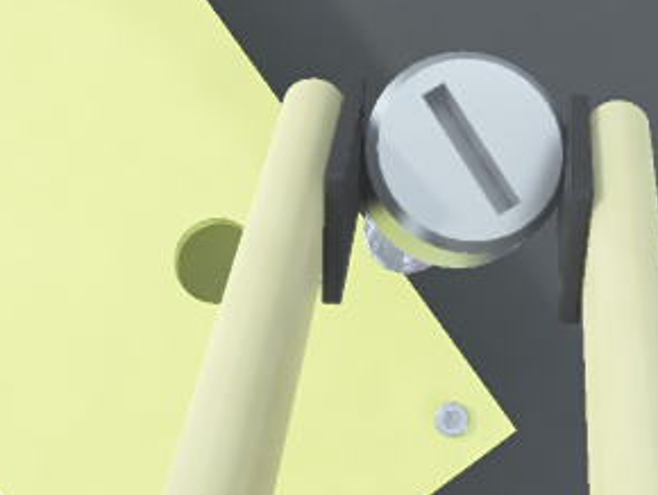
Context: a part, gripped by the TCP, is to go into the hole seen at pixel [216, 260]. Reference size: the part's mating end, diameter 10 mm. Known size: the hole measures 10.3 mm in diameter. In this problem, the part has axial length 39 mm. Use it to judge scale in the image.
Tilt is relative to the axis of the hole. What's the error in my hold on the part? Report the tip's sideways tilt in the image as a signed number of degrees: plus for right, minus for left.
-5°
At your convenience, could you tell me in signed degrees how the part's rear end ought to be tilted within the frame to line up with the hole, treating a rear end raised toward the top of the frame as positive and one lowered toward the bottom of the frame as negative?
-4°
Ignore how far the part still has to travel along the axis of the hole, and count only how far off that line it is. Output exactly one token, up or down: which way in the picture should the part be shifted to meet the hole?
down
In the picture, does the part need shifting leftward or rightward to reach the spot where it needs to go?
It needs shifting leftward.
